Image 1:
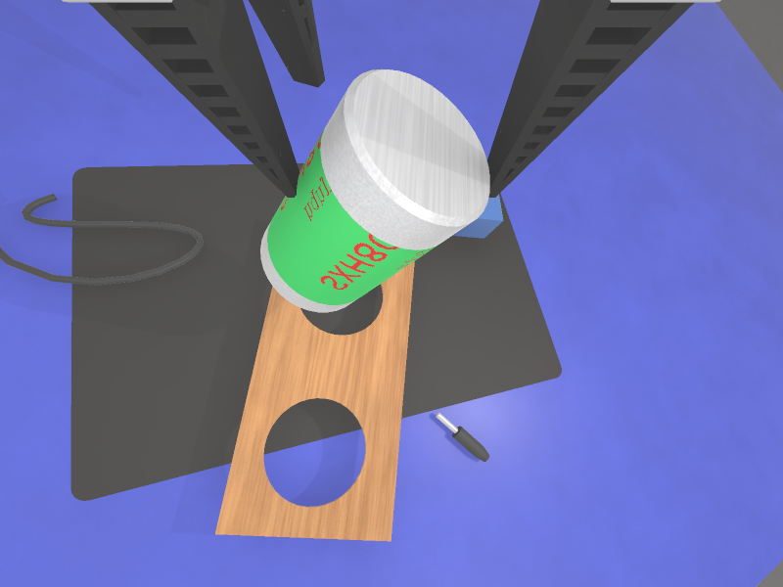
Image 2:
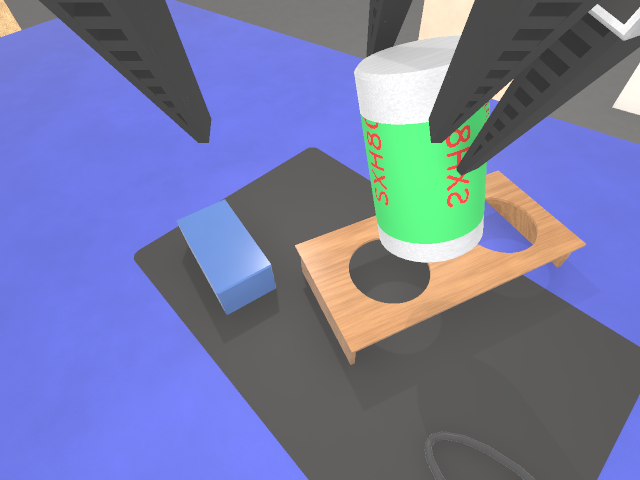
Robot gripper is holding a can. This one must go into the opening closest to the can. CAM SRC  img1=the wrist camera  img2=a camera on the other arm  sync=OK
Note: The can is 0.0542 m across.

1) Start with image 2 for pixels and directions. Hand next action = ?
Swing the can's top 14.2° right and 9.3° towards the camera, pivoting on its lower end. Move the can 18 mm left and 10 mm away from the camera. Then push it straight in.

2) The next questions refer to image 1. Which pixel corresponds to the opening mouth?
(341, 292)

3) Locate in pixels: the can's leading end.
(316, 260)

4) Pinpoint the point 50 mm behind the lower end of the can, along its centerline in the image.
(364, 210)

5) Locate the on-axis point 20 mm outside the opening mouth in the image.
(346, 281)

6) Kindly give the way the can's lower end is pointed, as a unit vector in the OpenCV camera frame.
[-0.53, 0.32, 0.78]

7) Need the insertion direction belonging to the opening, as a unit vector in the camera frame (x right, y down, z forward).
[-0.27, 0.32, 0.91]

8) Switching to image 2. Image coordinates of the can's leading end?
(429, 232)

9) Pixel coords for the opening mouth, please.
(389, 268)

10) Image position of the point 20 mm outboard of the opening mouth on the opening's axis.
(392, 250)

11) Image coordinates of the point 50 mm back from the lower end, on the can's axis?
(424, 147)

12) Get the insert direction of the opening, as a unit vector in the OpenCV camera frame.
[0.03, 0.64, 0.77]

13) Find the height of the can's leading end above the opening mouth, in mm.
55 mm

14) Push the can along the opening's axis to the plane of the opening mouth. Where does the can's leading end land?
(413, 286)

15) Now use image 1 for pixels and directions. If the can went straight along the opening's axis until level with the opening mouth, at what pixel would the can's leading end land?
(309, 296)

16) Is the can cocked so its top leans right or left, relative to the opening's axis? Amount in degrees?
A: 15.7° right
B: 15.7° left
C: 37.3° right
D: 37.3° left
A

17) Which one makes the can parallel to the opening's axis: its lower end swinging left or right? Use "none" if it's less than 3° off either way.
Right
